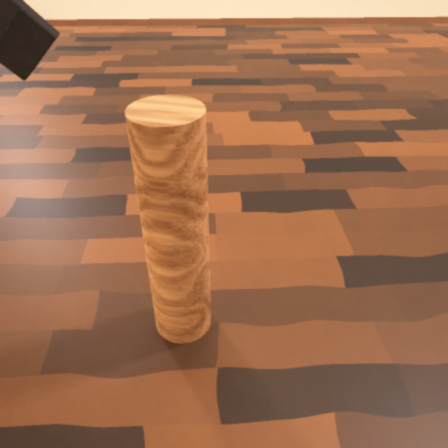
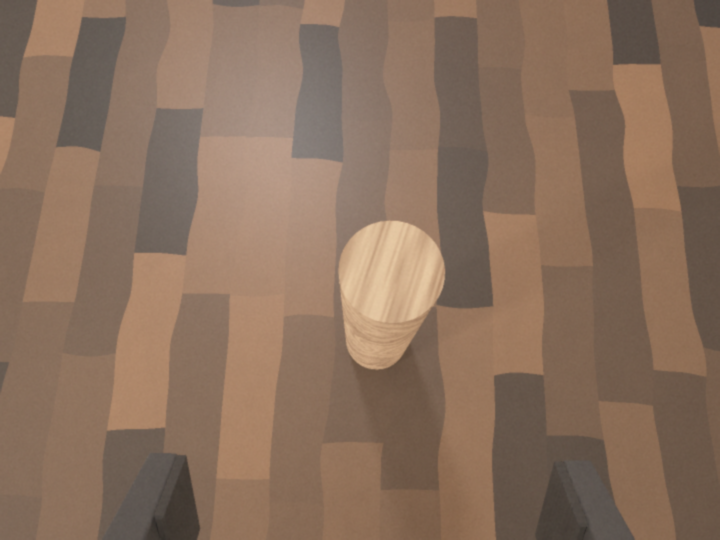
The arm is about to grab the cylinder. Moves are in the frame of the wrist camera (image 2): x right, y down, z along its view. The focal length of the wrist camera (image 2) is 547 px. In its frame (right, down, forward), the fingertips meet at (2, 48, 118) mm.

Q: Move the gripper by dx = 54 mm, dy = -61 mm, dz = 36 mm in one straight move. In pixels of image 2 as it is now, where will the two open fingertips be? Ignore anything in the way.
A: (426, 221) and (693, 226)

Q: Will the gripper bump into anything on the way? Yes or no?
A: Yes

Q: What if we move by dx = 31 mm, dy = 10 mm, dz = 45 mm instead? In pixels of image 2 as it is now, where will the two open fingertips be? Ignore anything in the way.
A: (343, 464) and (594, 469)

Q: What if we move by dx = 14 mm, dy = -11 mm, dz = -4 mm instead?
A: (257, 445) and (618, 452)

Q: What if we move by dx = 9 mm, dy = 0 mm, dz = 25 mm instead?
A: (259, 453) and (546, 458)

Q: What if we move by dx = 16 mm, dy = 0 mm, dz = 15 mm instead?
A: (279, 467) and (589, 473)

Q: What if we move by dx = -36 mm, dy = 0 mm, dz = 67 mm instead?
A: (147, 411) and (369, 415)
